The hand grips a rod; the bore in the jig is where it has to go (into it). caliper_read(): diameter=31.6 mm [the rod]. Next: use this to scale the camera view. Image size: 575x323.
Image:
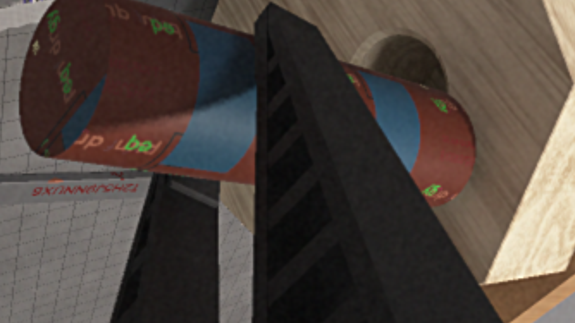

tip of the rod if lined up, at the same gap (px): [386, 88]
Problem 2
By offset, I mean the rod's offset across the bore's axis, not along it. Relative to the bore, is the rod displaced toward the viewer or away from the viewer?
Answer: Toward the viewer
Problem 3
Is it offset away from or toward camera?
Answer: Toward
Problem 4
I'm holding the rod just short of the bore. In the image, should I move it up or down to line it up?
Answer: up
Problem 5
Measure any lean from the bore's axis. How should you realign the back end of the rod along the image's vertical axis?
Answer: Tilt it down
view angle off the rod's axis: 34.8 degrees
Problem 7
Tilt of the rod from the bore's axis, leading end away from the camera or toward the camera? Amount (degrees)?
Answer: toward, 0.1 degrees
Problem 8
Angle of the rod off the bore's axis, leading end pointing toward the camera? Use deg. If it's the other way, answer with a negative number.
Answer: 0.1
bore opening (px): [393, 89]
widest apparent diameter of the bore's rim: 112 px
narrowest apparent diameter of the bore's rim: 91 px
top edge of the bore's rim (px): [394, 33]
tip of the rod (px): [423, 146]
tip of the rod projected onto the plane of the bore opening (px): [430, 146]
